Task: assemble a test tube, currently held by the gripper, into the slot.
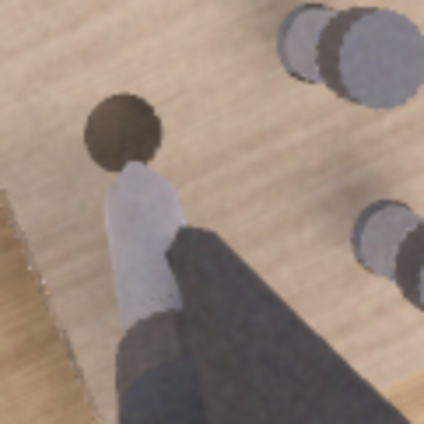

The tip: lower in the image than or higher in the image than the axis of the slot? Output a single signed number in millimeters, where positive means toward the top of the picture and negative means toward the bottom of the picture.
-3.2
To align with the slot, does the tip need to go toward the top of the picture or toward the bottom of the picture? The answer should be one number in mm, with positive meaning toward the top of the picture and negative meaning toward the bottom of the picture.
3.2
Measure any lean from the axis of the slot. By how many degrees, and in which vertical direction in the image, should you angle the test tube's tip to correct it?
23° down
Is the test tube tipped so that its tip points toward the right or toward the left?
Its tip points toward the right.
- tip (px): [134, 168]
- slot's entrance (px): [123, 134]
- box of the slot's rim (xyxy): [84, 93, 162, 174]
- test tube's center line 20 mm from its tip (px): [152, 259]
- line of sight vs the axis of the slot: 14°
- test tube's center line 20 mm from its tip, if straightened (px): [172, 195]
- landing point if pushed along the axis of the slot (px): [119, 158]
